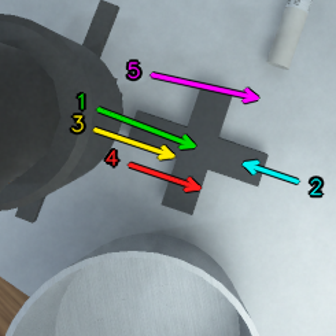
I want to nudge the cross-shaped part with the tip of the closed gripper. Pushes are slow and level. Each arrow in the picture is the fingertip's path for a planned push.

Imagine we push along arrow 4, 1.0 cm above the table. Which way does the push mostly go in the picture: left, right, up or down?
right

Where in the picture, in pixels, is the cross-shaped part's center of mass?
(197, 147)

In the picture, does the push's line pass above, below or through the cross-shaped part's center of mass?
Below it

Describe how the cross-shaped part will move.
It slides, and turns counterclockwise by about 25° (seen from above).
